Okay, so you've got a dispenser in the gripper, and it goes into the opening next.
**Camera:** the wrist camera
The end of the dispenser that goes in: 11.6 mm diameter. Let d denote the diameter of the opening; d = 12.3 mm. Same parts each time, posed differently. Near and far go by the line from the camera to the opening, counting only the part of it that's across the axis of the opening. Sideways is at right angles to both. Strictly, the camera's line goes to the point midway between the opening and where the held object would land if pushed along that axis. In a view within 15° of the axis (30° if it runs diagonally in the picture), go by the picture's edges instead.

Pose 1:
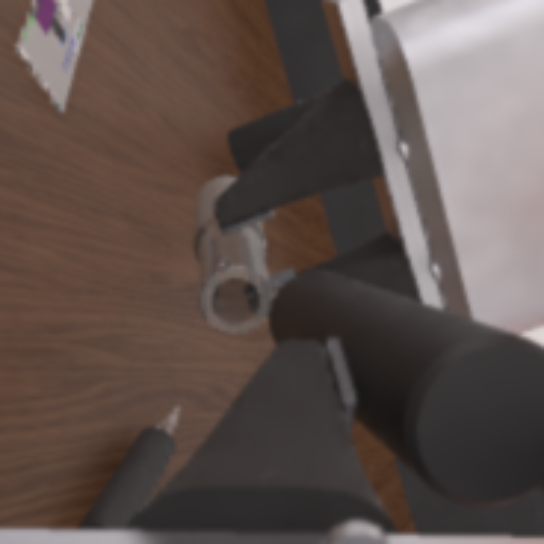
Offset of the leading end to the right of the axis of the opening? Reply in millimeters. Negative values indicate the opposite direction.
10.3

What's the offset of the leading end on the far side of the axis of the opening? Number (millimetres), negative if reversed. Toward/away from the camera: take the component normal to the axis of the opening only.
-1.0
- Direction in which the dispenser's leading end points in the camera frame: [-0.09, -0.19, 0.98]

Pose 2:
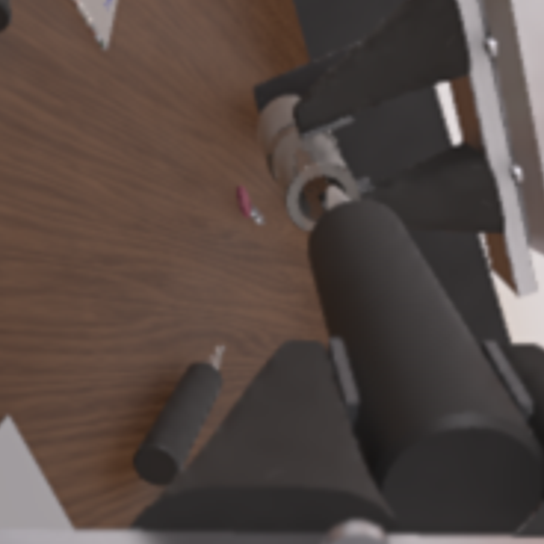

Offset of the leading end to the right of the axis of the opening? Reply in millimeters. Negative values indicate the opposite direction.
3.1

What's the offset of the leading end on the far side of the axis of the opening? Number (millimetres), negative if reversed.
-4.6
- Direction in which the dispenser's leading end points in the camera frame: [0.04, -0.46, 0.89]

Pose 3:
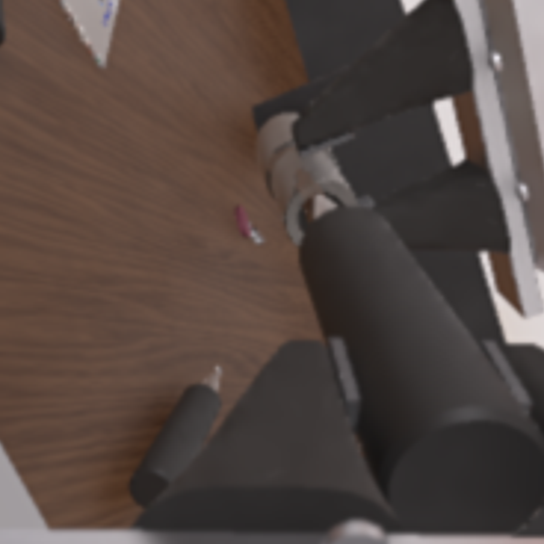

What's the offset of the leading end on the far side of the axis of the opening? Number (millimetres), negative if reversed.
-5.5
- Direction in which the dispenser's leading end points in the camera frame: [0.01, -0.44, 0.90]

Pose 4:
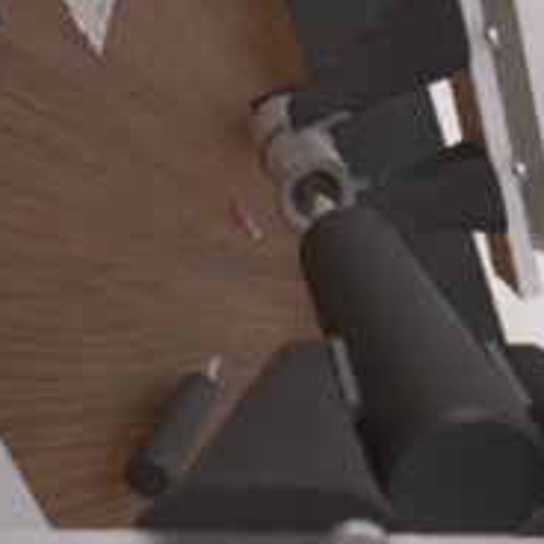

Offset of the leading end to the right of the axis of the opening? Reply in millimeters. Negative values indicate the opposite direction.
0.0

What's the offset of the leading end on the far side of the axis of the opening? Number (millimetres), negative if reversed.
0.0
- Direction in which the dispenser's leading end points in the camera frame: [0.01, -0.44, 0.90]

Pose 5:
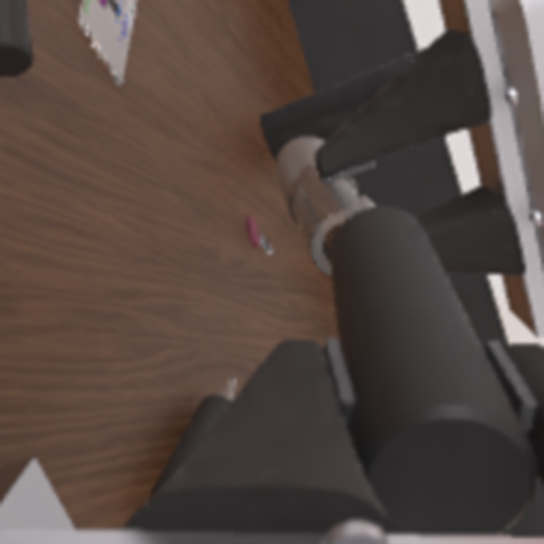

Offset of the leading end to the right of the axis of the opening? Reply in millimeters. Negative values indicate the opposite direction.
8.8

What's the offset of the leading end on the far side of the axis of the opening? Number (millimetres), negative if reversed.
-11.0
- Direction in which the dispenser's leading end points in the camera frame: [0.12, -0.43, 0.89]
